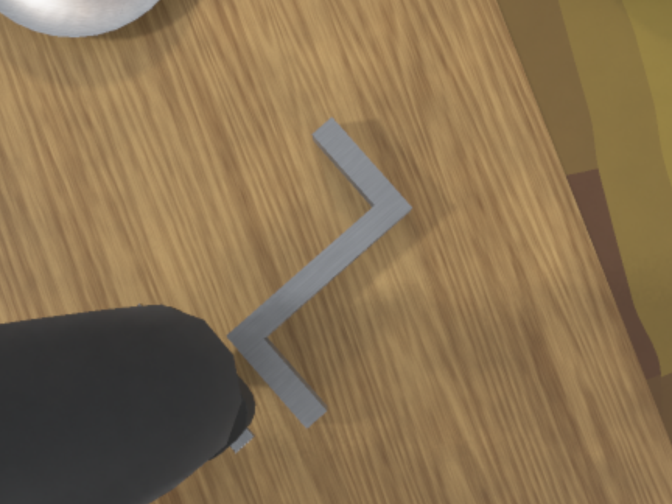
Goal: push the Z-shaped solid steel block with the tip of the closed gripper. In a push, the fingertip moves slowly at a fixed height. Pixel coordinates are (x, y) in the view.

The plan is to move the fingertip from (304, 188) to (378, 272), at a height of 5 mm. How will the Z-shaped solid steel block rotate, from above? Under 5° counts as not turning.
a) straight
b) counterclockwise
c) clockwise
c
